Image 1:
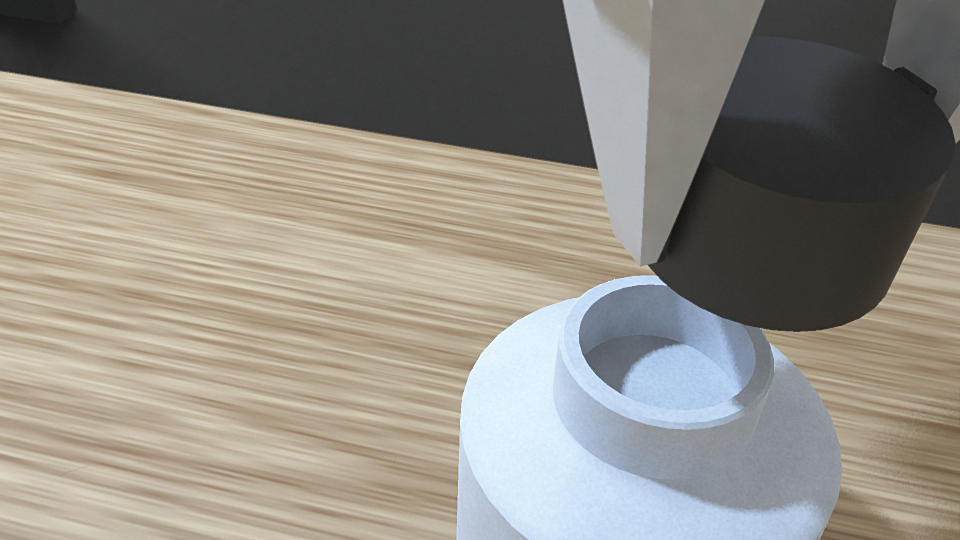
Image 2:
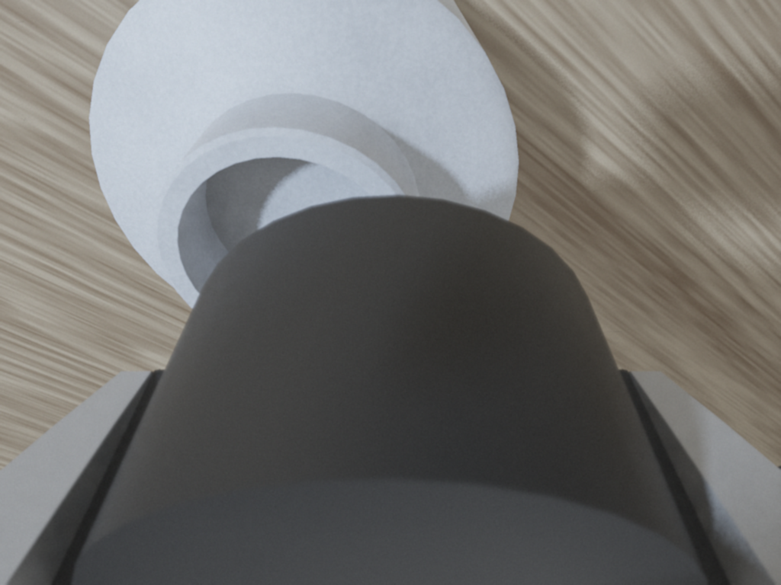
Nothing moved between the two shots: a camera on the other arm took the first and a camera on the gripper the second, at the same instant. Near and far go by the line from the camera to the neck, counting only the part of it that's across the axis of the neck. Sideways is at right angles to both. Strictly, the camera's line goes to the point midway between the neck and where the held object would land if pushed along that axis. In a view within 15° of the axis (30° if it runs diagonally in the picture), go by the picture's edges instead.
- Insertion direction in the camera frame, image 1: [-0.03, 0.76, 0.65]
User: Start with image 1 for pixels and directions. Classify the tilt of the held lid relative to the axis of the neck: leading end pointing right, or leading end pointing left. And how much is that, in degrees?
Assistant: Left, 1 degree
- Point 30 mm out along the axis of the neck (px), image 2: (252, 399)
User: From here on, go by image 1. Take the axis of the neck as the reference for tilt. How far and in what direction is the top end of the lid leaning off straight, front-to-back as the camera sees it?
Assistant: 3° toward the camera
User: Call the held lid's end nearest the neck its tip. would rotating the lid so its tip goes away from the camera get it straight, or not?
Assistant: no
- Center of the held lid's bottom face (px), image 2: (392, 363)
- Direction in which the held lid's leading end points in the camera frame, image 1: [-0.04, 0.72, 0.69]
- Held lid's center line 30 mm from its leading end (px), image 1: (802, 112)
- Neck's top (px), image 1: (666, 342)
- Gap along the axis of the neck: 23.8 mm
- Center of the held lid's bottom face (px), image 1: (760, 237)
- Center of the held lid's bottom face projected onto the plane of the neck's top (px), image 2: (392, 261)
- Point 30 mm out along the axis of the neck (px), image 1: (692, 231)
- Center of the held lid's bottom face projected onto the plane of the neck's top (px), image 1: (734, 322)
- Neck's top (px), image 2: (290, 260)
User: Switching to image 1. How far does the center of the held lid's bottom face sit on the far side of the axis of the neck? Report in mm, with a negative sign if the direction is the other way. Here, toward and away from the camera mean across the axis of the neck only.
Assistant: 11.8
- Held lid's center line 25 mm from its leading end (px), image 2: (389, 564)
